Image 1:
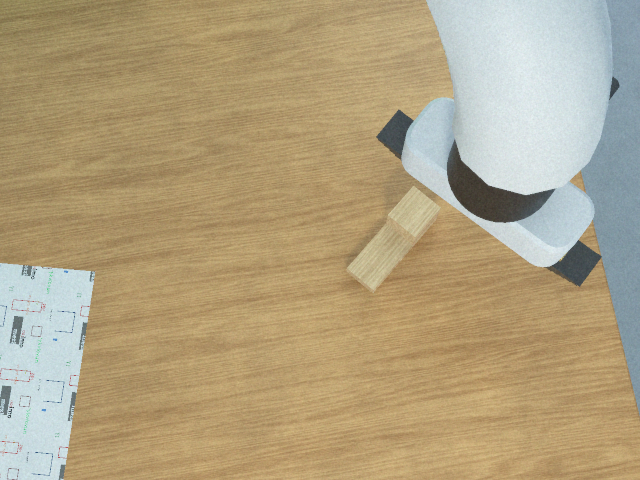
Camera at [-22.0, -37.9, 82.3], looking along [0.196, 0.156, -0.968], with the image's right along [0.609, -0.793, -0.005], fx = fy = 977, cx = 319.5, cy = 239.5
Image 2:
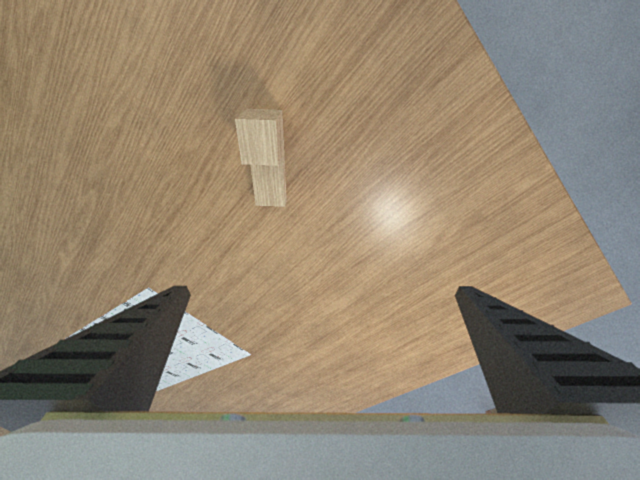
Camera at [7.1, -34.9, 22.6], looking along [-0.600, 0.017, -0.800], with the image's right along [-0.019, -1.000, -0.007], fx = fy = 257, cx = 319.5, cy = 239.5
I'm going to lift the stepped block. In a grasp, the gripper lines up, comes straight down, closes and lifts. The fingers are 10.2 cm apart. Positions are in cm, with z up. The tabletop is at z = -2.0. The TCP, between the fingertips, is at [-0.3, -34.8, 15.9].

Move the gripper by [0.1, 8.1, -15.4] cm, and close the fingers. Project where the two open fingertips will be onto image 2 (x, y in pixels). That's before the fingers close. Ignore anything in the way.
[169, 155] and [286, 154]

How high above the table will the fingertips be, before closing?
2.5 cm

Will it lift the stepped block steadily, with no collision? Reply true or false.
true

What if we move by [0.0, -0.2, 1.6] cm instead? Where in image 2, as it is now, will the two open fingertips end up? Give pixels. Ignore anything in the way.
[175, 326] and [483, 327]

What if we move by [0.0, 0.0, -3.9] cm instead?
[220, 232] and [424, 232]
